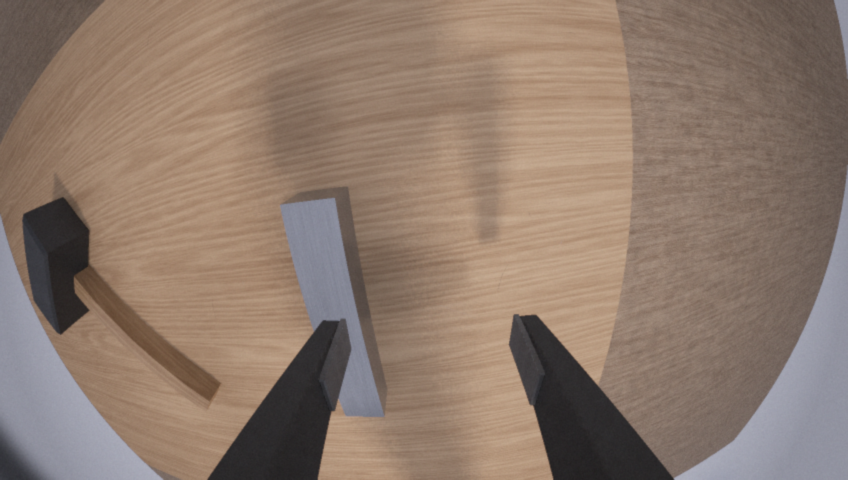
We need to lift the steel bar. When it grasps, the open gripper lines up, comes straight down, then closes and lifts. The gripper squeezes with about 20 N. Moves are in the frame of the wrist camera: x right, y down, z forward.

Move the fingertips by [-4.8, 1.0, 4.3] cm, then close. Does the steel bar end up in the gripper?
Yes.
